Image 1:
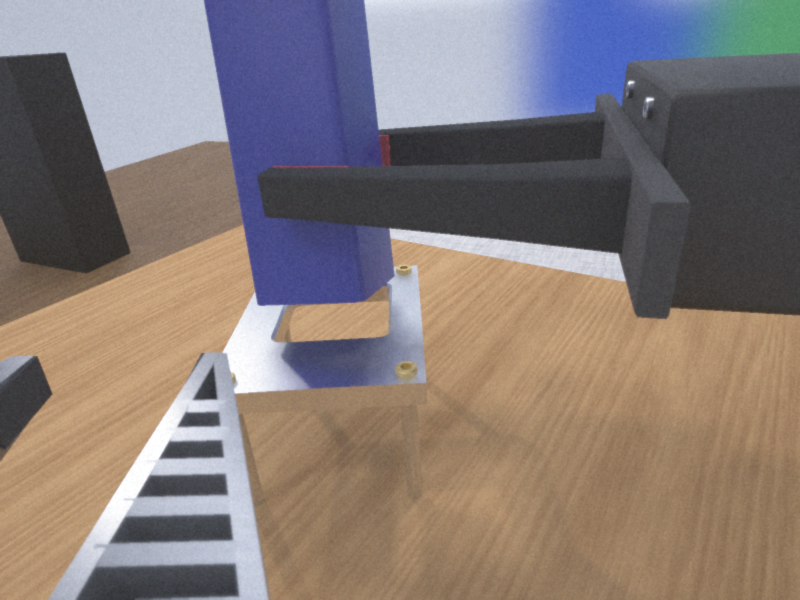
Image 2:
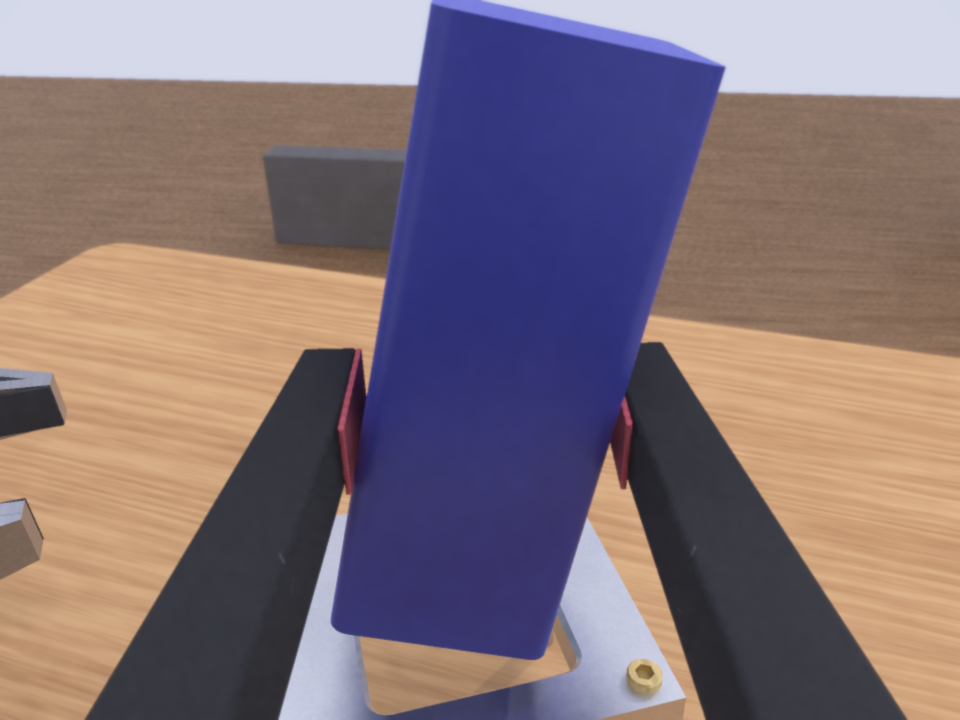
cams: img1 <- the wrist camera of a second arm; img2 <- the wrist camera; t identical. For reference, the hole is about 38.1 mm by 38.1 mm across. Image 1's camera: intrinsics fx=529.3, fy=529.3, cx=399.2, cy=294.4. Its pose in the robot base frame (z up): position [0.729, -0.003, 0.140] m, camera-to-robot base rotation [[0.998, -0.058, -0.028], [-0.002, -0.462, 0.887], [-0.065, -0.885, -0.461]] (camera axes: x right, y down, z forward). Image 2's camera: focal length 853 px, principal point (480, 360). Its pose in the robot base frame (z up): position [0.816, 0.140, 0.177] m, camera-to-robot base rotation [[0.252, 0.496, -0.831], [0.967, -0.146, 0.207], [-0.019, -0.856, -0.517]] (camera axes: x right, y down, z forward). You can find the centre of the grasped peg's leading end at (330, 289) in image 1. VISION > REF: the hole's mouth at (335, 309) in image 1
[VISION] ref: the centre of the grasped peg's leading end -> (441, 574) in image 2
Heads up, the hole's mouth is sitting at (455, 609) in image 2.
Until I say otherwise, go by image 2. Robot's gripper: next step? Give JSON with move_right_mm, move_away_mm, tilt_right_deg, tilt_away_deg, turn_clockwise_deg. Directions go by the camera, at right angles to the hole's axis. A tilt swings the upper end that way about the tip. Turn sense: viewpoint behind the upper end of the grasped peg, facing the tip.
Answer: {"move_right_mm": 2.3, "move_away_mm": -0.2, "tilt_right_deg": -13, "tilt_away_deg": -5, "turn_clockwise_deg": -14}
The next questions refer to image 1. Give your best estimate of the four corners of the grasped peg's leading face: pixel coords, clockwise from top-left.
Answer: (253, 306), (303, 279), (396, 274), (363, 302)
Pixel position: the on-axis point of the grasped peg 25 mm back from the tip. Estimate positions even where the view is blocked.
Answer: (319, 217)
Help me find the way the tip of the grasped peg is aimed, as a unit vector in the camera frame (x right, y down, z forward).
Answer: [0.11, 0.97, 0.24]
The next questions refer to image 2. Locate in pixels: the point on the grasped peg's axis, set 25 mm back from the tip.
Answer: (466, 464)
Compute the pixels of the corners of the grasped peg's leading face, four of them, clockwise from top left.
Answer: (354, 501), (531, 528), (547, 662), (327, 631)
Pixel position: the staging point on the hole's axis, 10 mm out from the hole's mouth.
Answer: (453, 572)
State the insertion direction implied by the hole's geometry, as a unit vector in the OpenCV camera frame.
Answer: [0.02, 0.86, 0.52]
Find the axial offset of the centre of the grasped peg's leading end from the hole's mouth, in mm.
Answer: 9.4
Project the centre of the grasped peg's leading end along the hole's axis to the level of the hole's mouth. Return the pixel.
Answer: (443, 609)
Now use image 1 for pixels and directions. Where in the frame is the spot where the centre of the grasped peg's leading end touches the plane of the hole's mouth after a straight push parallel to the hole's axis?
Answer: (333, 312)
